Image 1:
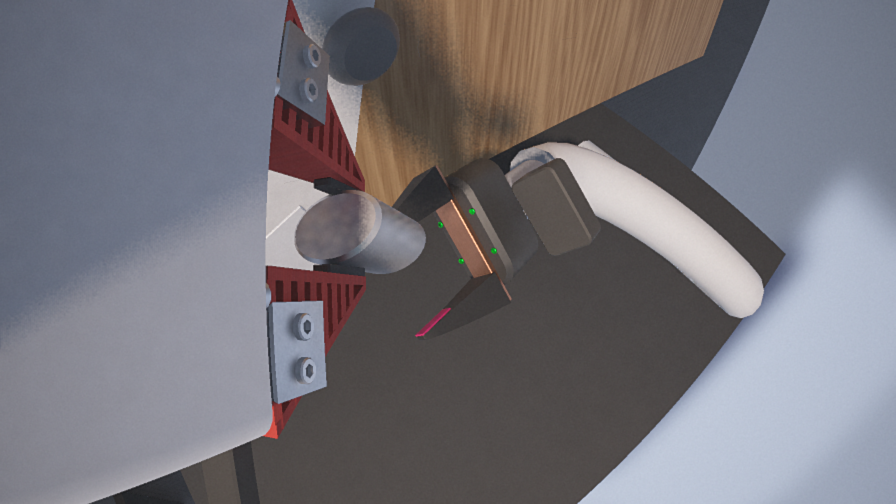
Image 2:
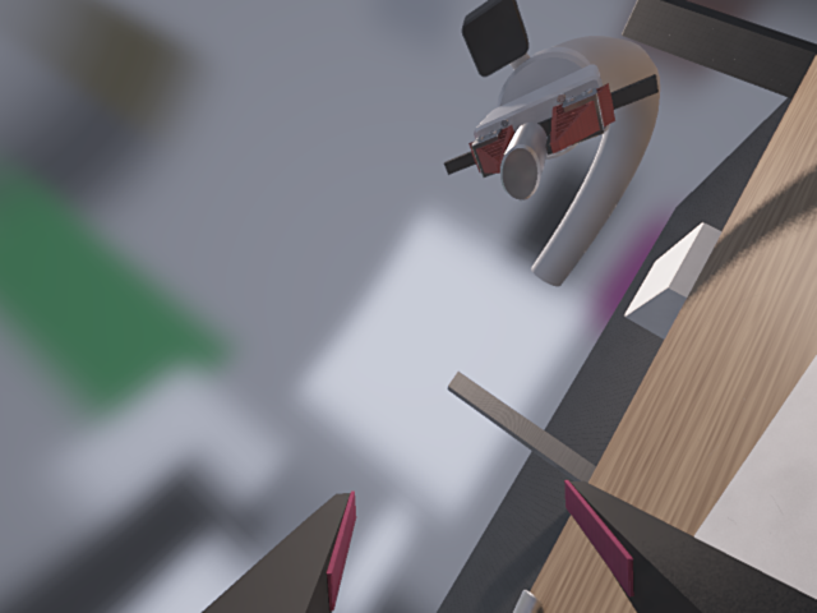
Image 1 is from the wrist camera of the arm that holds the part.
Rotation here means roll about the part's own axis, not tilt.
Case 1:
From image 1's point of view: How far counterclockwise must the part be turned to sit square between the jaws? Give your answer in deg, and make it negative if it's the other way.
-16
